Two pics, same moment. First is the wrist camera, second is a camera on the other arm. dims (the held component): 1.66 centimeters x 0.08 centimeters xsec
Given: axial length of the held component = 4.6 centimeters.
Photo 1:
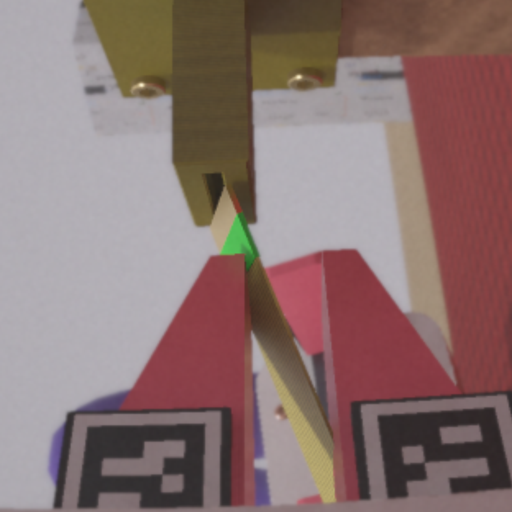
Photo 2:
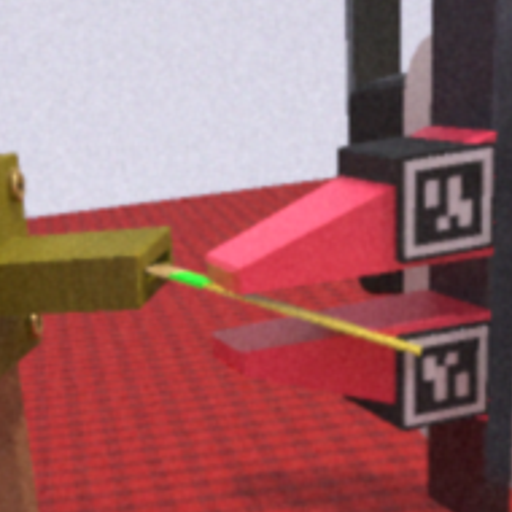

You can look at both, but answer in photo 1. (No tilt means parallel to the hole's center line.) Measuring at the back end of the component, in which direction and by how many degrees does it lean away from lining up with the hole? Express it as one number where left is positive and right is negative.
-20°

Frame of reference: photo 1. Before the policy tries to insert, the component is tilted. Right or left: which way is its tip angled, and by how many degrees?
Left, 20 degrees

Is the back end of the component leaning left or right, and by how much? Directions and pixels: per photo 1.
Right, 20°

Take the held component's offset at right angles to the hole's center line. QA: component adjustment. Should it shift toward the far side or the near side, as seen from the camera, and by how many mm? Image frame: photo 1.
Near side, 2 mm
